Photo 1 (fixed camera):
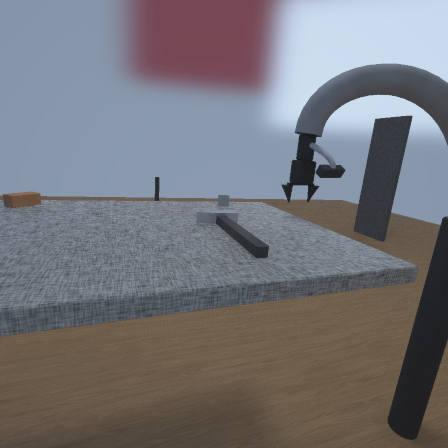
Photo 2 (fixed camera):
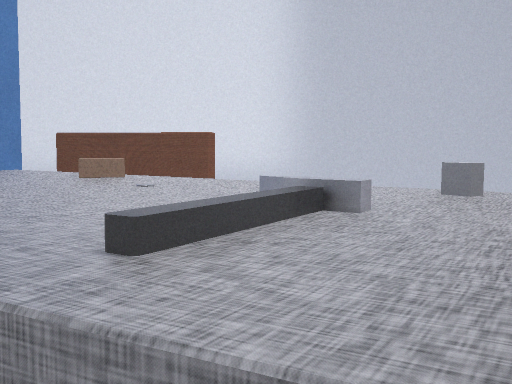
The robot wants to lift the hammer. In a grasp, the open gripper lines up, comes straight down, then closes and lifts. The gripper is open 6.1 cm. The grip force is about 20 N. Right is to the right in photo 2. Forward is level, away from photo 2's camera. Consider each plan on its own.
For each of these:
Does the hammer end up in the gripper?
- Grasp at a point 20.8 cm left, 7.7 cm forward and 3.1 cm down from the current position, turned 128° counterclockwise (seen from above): No
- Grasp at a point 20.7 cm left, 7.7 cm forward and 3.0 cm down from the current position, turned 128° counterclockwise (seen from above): No
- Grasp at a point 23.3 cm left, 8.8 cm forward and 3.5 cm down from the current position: No
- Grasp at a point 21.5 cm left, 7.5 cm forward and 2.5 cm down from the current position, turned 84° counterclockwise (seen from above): Yes
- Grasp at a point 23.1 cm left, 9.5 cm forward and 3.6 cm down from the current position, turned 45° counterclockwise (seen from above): No
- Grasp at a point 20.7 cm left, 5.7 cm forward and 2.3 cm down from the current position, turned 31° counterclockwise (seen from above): No
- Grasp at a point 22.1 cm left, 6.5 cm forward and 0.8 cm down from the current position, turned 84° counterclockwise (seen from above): No
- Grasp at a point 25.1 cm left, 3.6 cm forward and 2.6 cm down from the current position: Yes
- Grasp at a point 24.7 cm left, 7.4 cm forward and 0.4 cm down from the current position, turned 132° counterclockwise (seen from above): No
